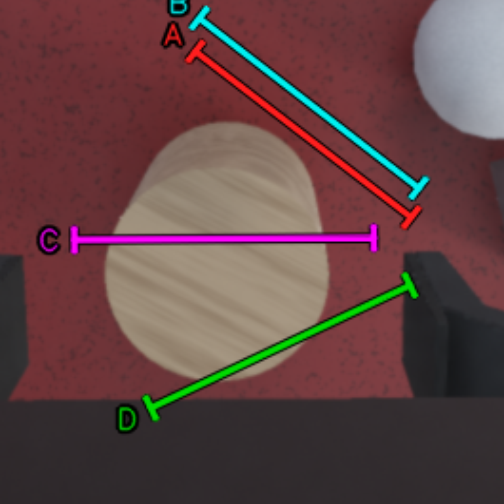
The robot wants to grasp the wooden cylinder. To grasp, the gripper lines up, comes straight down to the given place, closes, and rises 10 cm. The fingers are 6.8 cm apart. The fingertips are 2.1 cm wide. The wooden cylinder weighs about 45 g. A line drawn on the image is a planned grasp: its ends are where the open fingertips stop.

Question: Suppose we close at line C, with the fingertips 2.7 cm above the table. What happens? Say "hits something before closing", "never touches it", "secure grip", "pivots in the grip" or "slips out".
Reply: secure grip
